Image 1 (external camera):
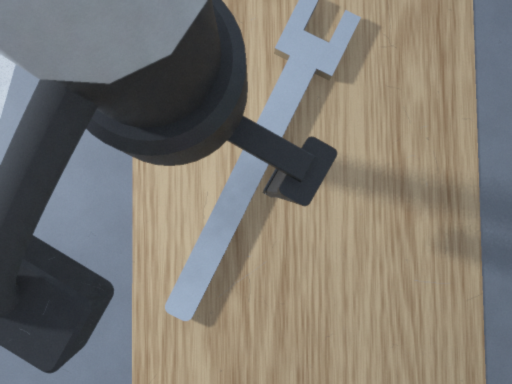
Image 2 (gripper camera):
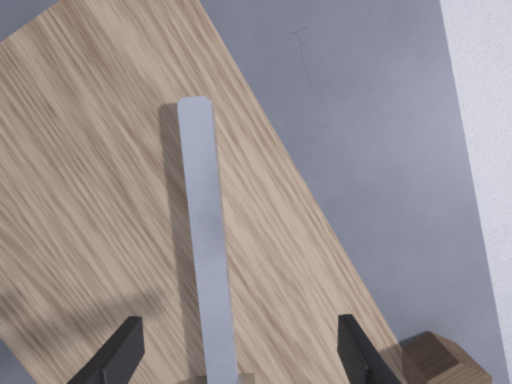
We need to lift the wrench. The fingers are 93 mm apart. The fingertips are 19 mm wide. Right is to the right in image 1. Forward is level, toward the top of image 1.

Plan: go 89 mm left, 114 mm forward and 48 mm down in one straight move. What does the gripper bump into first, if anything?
Nothing
